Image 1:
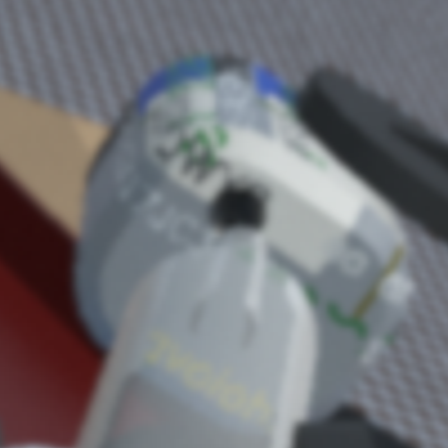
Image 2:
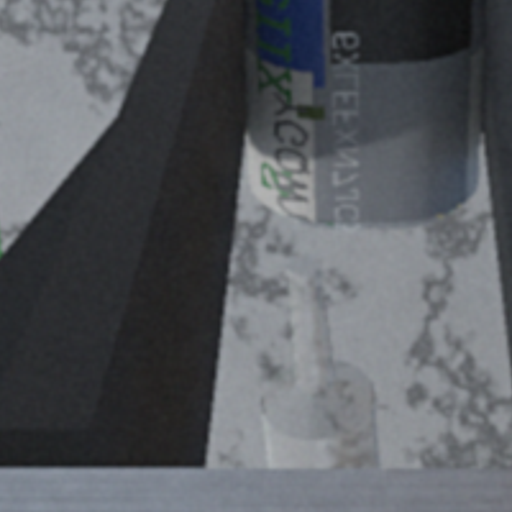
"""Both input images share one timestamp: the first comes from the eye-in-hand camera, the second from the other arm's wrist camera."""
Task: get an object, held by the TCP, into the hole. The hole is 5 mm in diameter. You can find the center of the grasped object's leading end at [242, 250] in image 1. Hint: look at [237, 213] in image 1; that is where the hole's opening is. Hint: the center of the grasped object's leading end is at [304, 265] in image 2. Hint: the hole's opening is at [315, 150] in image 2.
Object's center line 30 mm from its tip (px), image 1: [206, 391]
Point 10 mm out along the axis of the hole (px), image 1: [241, 252]
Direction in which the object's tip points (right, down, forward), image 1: [0.11, -0.44, 0.89]
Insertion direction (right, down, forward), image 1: [0.00, -0.44, 0.90]
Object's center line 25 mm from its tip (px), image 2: [321, 429]
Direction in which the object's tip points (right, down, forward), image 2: [-0.06, -0.88, -0.47]
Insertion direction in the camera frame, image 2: [0.00, -0.92, -0.39]
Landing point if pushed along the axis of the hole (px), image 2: [302, 145]
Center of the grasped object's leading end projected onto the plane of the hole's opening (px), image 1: [236, 192]
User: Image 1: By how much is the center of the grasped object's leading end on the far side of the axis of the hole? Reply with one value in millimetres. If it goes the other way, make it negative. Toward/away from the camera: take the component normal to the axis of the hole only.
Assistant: -1.8
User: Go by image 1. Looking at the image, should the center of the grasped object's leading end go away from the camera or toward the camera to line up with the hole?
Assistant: Away
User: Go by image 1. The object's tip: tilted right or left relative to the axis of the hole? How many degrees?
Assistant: Right, 6.3°
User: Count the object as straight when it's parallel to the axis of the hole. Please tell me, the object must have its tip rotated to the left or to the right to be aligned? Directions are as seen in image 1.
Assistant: To the left.
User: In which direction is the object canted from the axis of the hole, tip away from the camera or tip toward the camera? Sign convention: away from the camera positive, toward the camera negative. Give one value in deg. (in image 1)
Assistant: 0.9
